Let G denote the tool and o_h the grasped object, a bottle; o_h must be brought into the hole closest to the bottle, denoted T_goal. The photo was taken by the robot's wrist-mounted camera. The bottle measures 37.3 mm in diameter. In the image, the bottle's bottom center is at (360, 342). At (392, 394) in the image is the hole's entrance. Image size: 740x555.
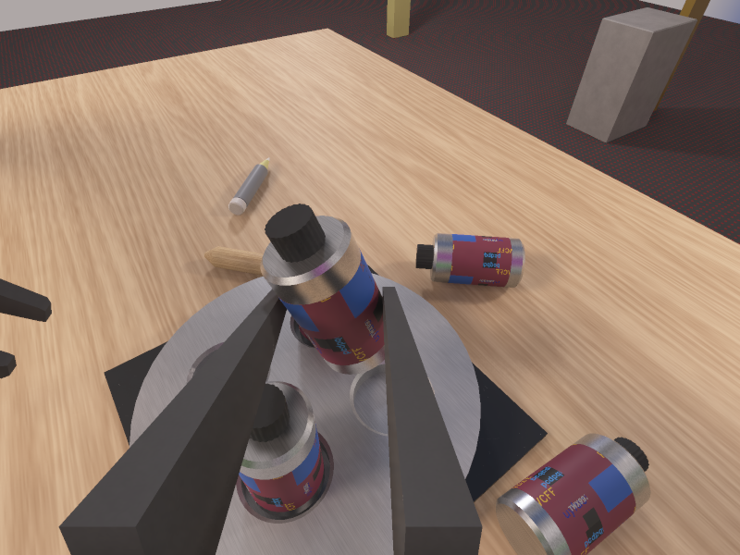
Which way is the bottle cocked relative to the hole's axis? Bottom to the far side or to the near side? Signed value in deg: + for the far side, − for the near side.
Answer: 0
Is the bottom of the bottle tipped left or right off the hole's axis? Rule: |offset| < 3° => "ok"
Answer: Right
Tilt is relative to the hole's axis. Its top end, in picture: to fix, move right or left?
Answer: right
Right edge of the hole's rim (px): (431, 396)
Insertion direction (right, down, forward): [0.00, 0.70, 0.71]
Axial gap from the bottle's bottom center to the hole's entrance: 48.5 mm
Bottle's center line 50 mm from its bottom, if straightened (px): (358, 267)
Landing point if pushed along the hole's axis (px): (361, 393)
